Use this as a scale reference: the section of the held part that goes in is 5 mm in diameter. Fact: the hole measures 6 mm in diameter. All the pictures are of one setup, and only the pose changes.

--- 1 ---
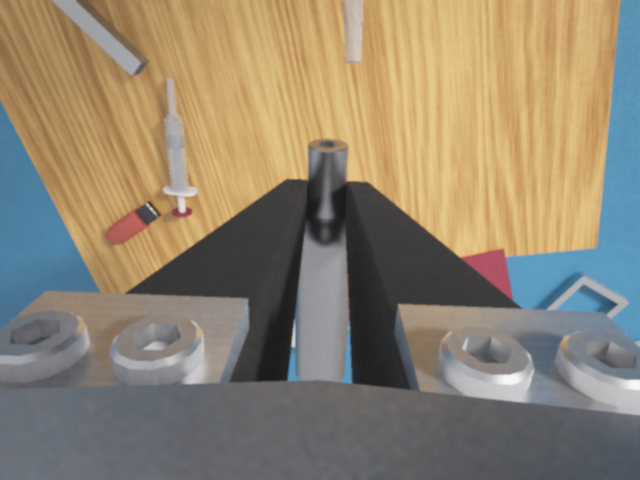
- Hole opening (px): (328, 144)
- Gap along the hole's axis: 21.6 mm

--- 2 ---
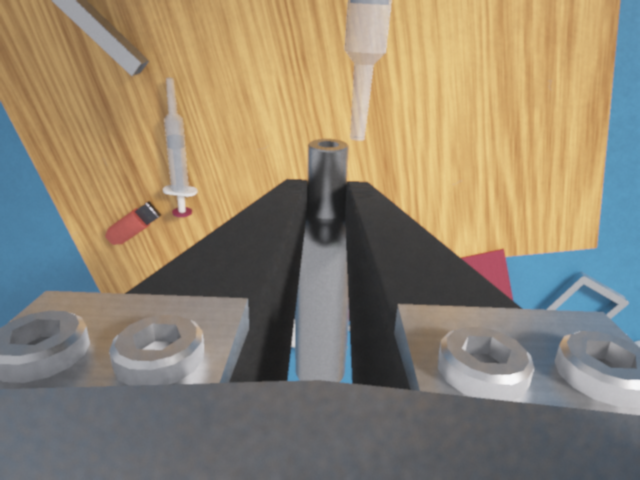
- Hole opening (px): (328, 144)
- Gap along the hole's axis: 1.9 mm

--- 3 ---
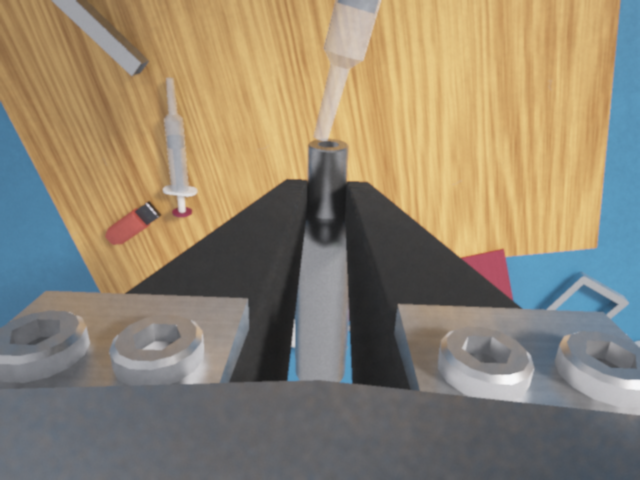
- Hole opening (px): (328, 144)
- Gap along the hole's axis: 1.8 mm

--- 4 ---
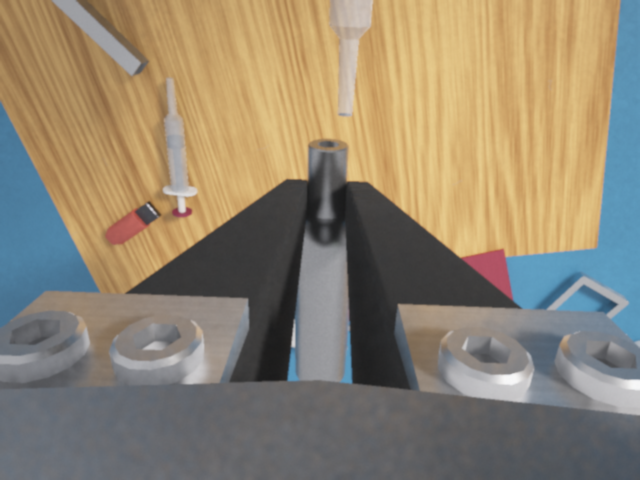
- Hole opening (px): (328, 144)
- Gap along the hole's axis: 7.4 mm
